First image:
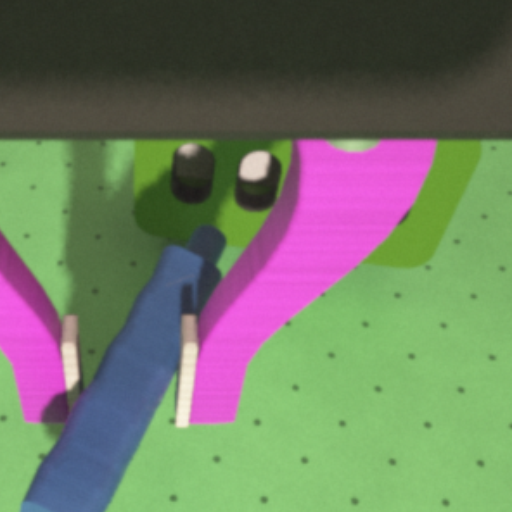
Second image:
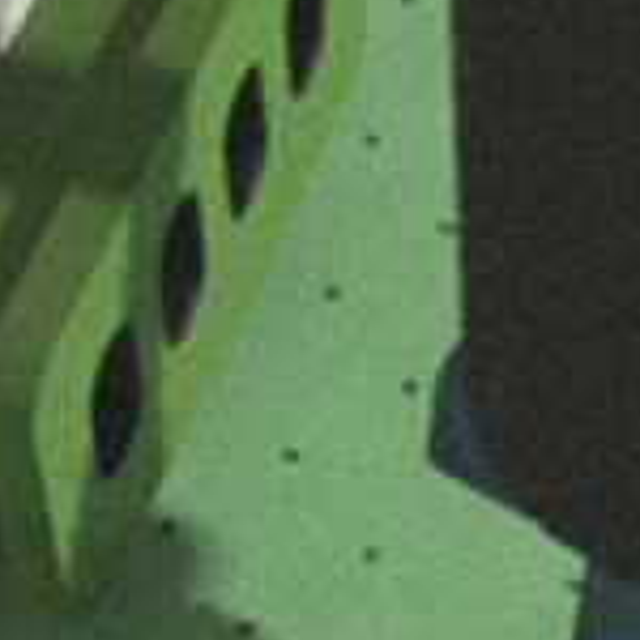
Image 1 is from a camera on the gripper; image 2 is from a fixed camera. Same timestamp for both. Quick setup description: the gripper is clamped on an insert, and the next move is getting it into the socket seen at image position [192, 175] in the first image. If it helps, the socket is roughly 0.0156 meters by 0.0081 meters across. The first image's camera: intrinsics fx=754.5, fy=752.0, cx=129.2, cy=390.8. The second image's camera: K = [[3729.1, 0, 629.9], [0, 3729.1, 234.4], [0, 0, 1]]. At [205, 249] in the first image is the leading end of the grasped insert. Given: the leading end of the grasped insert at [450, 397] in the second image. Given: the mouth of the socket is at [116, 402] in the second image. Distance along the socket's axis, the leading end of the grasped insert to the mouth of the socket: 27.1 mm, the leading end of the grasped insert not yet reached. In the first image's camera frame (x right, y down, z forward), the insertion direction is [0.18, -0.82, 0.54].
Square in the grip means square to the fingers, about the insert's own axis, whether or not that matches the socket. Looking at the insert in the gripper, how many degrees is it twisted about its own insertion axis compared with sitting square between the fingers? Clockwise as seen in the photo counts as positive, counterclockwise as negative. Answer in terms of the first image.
12°
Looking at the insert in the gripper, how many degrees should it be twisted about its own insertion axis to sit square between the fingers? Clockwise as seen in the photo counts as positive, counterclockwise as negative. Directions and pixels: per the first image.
-12°
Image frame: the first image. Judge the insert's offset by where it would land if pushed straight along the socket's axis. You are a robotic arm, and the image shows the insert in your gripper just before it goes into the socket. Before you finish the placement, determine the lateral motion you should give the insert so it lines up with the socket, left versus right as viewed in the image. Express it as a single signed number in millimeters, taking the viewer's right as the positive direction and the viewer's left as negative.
-5.5 mm
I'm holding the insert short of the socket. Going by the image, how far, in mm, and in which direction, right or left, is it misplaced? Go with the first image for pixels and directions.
5.5 mm, right
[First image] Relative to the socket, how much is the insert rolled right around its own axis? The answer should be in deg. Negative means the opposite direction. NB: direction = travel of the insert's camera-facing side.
12
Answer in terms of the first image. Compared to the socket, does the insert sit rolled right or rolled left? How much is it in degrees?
Right, 12°
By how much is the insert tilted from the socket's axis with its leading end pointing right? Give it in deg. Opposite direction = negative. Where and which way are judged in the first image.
14
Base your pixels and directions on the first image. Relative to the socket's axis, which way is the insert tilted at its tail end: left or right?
Left
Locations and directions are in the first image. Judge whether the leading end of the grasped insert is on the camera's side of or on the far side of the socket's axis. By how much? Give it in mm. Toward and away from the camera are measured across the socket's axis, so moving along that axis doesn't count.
Camera's side, 5.9 mm
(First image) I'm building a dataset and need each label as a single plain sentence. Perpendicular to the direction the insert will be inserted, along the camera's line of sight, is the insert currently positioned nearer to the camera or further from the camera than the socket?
It is positioned nearer to the camera.
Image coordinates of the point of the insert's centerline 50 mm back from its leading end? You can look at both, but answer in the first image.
[92, 460]
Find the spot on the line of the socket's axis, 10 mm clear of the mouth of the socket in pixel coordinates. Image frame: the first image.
[185, 206]
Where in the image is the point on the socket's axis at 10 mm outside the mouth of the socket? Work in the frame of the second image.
[230, 435]
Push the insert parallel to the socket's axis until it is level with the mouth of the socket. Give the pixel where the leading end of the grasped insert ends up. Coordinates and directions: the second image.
[138, 307]
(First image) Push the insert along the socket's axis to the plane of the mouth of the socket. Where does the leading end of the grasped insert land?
[221, 157]
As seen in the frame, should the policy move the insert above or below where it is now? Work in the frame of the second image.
Below
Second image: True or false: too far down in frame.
False
